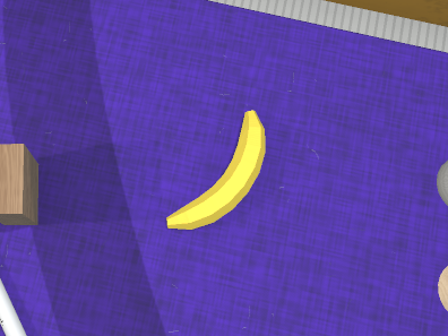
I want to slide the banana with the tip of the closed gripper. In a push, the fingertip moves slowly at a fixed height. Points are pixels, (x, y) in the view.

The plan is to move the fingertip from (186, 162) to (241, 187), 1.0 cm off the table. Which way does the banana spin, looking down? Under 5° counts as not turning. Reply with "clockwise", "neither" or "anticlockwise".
anticlockwise
